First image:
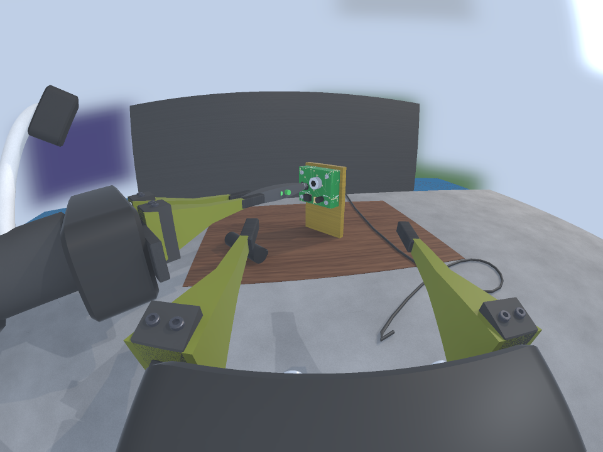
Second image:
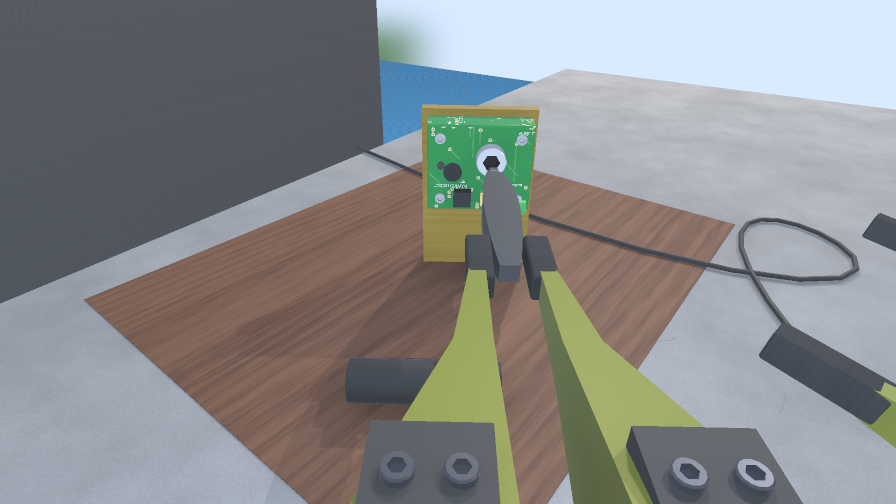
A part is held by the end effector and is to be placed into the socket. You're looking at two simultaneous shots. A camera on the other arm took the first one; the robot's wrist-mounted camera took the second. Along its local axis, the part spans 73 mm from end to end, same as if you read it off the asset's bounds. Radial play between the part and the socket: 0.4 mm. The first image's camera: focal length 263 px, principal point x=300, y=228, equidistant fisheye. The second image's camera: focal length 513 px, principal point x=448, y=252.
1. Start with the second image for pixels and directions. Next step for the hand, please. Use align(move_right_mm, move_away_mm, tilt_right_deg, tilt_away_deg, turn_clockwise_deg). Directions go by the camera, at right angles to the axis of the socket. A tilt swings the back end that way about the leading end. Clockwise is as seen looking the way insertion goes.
align(0.0, 0.0, 0, 0, 0)
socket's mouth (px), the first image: x=313, y=183
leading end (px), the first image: x=305, y=185
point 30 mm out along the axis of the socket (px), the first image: x=291, y=188
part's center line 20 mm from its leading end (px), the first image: x=290, y=188
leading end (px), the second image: x=493, y=173
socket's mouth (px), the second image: x=491, y=163
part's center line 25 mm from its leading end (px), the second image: x=497, y=199
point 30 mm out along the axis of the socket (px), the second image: x=496, y=192
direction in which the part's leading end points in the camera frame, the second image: [0.02, -0.50, 0.86]
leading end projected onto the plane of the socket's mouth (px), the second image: x=491, y=163
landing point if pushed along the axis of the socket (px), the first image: x=313, y=183
